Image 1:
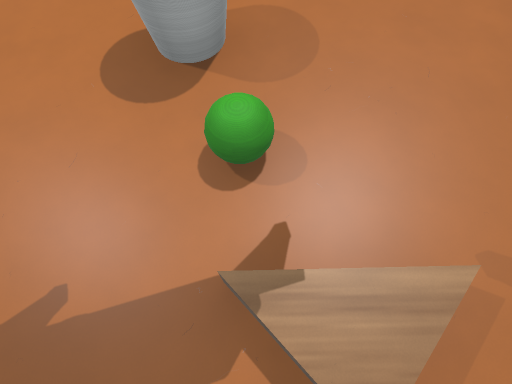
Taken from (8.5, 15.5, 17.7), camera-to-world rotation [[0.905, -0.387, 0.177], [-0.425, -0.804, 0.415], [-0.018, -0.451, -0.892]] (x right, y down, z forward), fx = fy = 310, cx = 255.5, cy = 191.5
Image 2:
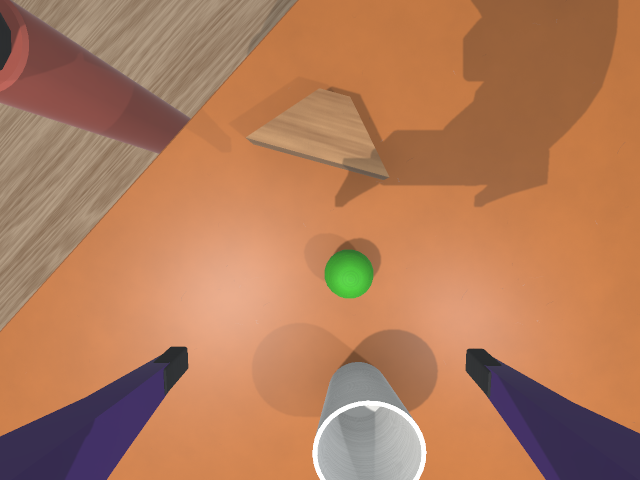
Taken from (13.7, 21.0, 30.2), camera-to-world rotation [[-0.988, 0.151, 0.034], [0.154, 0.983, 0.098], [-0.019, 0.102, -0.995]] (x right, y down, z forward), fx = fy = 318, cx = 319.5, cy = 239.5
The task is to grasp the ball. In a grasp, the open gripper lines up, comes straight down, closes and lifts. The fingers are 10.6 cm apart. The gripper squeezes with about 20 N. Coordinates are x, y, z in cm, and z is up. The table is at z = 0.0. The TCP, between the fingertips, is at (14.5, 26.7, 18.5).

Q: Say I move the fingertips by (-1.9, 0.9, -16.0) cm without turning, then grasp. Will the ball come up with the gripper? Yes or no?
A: Yes

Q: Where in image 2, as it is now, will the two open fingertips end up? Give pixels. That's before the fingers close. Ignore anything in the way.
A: (288, 279) and (408, 280)

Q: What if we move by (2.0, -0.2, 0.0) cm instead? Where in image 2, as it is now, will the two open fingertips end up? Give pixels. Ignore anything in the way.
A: (137, 360) and (412, 362)

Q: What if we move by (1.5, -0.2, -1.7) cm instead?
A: (171, 339) and (413, 341)

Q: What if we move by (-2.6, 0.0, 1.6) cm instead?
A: (244, 369) and (566, 372)

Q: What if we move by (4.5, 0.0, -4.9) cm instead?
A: (147, 326) and (342, 327)
